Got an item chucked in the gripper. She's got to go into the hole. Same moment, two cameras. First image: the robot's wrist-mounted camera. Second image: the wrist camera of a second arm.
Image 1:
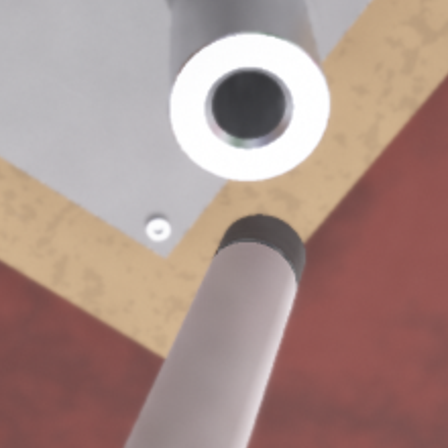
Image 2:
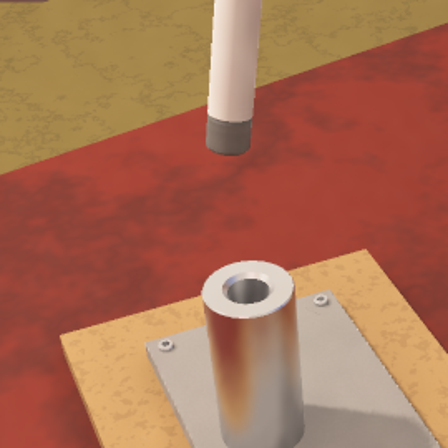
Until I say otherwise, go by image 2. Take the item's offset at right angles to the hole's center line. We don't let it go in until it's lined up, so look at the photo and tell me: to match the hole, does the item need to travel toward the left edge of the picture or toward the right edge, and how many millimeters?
Toward the right edge, 1.5 mm
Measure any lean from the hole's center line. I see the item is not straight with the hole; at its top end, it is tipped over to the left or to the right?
It is tipped to the right.
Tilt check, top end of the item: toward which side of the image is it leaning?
Right
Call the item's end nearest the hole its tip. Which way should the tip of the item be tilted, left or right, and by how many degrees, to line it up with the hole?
Right, 10 degrees
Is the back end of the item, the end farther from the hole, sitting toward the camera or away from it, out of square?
Away from it
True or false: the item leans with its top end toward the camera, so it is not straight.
False
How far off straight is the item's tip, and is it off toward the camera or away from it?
9°, toward the camera
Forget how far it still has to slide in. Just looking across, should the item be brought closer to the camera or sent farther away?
closer
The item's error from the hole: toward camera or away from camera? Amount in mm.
Away from camera, 1.1 mm.
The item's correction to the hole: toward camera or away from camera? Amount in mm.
Toward camera, 1.1 mm.
